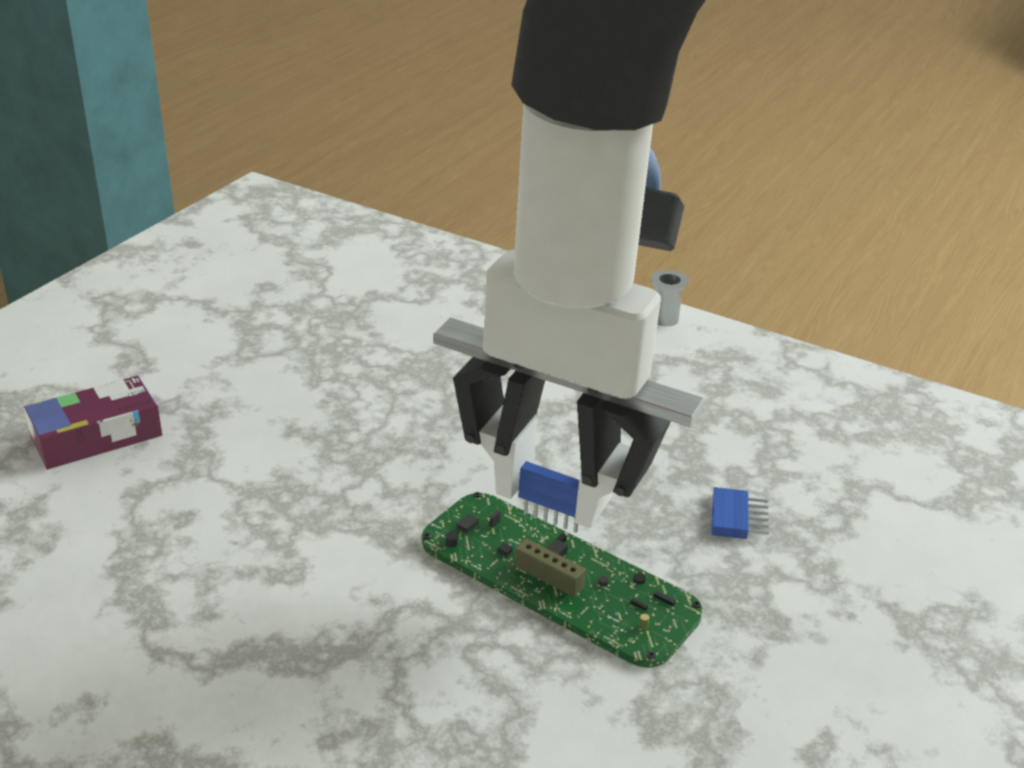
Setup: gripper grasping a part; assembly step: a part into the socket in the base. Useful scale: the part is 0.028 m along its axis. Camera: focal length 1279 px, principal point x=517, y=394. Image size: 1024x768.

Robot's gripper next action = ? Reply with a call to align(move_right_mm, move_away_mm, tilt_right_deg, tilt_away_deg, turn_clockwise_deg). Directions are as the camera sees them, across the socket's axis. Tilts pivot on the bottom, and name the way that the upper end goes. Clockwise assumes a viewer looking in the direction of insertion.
align(1.0, -0.7, -1, 1, 10)
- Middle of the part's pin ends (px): x=550, y=522
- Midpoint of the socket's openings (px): x=550, y=557
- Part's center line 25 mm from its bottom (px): x=554, y=480
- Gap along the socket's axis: 21.1 mm
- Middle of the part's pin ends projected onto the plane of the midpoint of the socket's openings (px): x=548, y=556
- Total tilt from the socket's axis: 2°
